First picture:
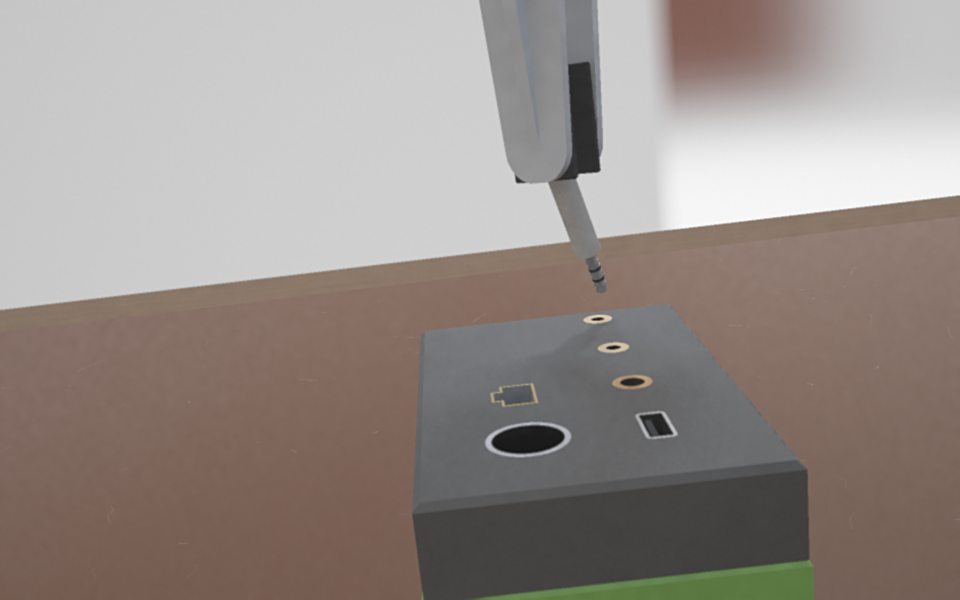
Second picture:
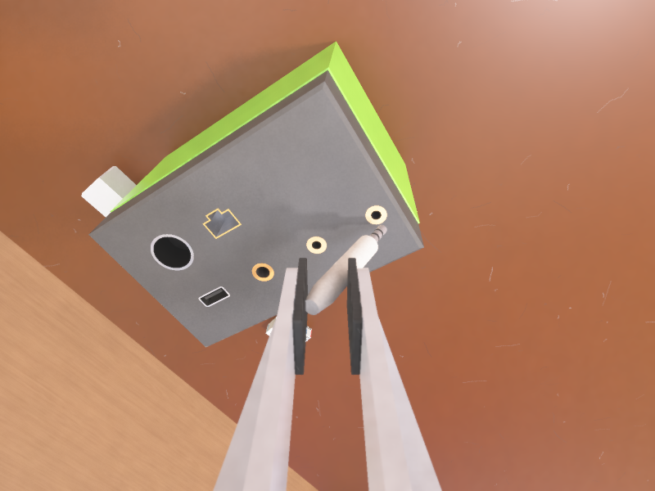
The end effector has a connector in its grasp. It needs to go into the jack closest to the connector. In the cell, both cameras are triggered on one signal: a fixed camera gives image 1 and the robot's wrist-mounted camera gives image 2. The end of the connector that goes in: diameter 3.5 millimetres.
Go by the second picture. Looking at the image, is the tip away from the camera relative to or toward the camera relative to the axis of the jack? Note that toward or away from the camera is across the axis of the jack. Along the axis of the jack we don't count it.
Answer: away
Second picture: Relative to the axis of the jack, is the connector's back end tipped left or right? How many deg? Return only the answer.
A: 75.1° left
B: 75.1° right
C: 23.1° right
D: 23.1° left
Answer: D
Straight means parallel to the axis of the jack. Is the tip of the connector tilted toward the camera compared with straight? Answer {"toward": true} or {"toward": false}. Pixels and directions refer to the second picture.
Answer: {"toward": false}
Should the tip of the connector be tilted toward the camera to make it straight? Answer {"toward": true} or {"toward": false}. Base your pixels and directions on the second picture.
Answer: {"toward": true}
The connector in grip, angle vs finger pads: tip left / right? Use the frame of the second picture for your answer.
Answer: right
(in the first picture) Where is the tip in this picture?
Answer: (602, 290)
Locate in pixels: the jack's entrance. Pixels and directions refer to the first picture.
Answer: (597, 319)
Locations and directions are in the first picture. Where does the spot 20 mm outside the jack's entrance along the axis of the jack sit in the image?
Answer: (592, 249)
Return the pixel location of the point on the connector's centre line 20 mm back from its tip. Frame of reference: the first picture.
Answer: (581, 233)
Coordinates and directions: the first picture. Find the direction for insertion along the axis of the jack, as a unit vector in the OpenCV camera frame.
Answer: [0.10, 0.96, 0.26]
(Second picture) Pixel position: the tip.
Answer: (382, 228)
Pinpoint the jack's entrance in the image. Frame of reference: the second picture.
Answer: (376, 215)
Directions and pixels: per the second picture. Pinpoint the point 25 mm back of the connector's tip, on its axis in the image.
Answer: (354, 259)
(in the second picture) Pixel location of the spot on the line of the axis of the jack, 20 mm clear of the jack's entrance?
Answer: (378, 243)
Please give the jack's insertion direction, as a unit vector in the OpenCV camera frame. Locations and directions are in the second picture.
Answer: [0.06, -0.54, 0.84]
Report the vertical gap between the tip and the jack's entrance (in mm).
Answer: 7.8 mm
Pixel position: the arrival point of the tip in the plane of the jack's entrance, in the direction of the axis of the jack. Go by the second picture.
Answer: (381, 218)
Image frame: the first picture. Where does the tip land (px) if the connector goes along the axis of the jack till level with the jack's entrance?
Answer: (604, 317)
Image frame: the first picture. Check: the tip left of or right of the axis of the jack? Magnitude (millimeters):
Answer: right, 2.0 mm
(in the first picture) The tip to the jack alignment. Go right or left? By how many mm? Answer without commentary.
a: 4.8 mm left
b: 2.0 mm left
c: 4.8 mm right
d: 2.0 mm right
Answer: b
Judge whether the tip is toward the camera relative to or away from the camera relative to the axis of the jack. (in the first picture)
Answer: away
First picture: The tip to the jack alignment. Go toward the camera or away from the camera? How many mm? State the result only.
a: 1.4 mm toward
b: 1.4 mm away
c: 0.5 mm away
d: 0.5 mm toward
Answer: a
